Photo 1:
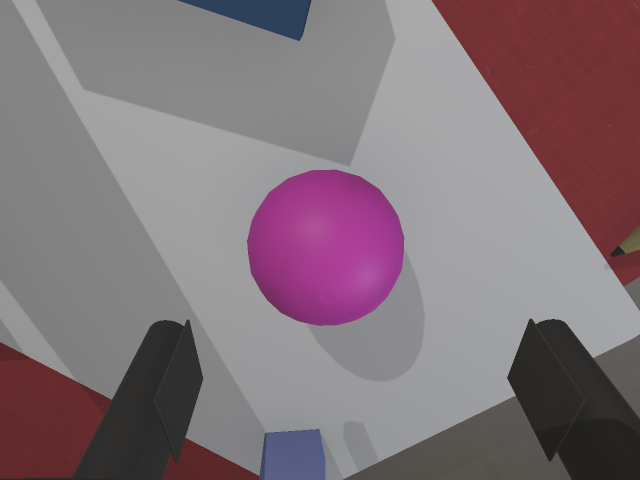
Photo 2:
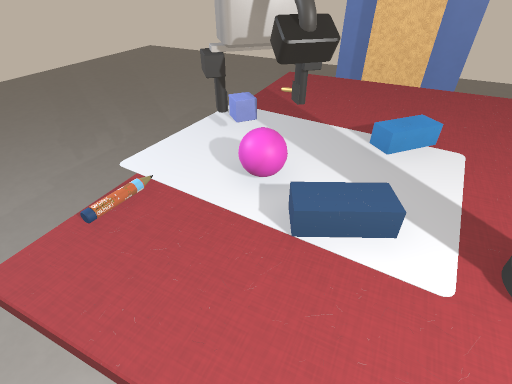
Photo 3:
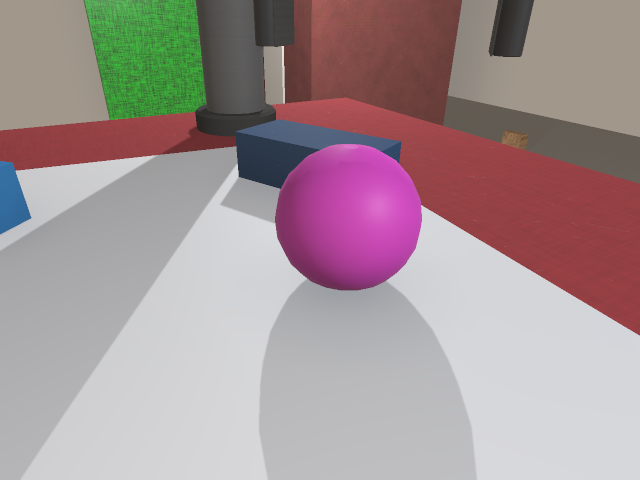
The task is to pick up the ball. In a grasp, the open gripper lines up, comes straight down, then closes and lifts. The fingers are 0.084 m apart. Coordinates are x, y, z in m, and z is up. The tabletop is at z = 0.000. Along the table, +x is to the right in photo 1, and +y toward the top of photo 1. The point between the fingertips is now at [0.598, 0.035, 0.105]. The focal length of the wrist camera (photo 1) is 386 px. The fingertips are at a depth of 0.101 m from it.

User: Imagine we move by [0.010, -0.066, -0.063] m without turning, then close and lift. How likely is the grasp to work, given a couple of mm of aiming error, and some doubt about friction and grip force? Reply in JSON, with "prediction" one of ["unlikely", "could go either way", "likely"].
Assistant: {"prediction": "unlikely"}

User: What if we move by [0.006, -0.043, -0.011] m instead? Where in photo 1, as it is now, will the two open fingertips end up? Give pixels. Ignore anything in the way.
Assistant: [244, 415] and [487, 414]
